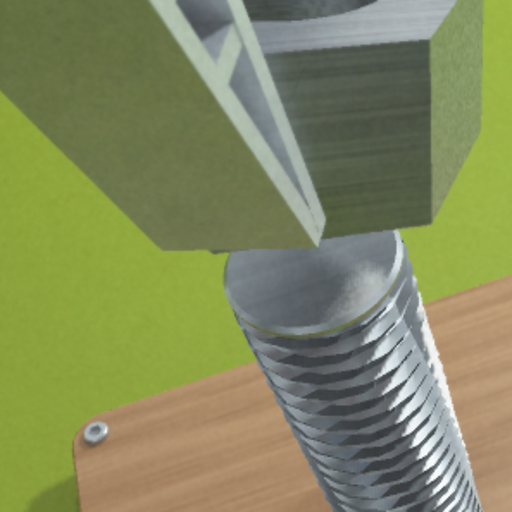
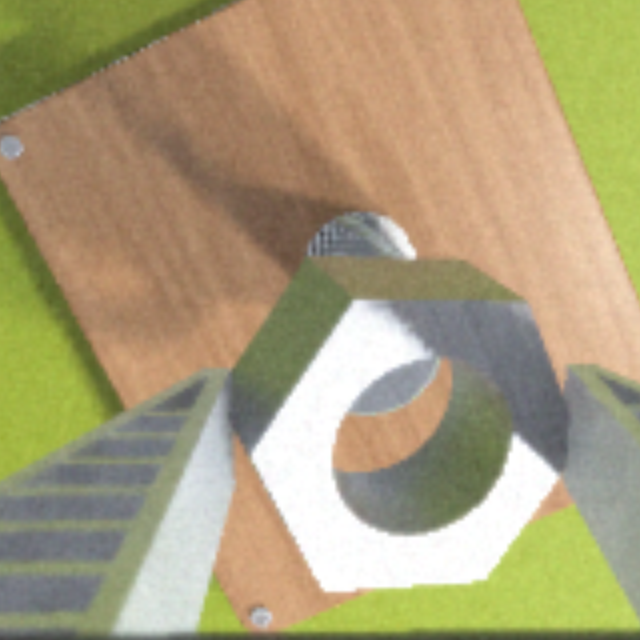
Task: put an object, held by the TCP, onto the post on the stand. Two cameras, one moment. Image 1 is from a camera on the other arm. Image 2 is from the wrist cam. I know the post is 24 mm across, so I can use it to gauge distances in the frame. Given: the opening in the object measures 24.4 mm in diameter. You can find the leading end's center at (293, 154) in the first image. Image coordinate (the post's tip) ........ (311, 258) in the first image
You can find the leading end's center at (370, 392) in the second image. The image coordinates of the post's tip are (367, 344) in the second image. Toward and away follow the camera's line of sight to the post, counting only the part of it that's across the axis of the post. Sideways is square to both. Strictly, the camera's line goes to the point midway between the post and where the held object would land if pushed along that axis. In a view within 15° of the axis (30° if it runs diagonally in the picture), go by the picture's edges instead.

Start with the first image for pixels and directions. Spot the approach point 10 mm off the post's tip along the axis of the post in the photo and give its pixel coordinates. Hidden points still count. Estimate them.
(289, 204)
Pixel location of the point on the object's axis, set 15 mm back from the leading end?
(281, 27)
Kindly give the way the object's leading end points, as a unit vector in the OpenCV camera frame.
[-0.04, 0.80, 0.60]
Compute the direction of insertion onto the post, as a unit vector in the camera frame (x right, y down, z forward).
[0.10, 0.59, 0.80]
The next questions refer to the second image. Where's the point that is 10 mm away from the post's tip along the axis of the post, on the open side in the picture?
(369, 359)
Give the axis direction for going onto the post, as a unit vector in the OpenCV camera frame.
[0.01, -0.29, 0.96]
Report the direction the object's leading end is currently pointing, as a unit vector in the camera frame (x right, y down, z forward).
[-0.29, -0.38, 0.88]
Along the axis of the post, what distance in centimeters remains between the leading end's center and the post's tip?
1.8 cm
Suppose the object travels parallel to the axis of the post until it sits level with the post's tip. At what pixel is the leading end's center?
(367, 361)
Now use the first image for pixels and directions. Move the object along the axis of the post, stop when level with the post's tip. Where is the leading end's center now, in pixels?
(332, 258)
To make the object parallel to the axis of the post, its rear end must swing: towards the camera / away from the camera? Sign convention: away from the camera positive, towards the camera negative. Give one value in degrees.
-13
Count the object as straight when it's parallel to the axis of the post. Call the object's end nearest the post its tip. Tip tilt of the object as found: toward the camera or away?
As found, the tip is tilted 13° toward the camera.
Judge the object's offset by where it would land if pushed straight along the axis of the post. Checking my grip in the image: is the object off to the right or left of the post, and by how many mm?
Right, 2 mm
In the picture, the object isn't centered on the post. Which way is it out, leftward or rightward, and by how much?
Rightward, 2 mm
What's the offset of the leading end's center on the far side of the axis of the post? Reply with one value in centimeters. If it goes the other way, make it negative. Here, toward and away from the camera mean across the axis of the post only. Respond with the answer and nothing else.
-0.1
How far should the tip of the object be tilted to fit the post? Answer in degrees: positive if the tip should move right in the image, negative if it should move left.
+14°
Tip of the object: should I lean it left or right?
Right.
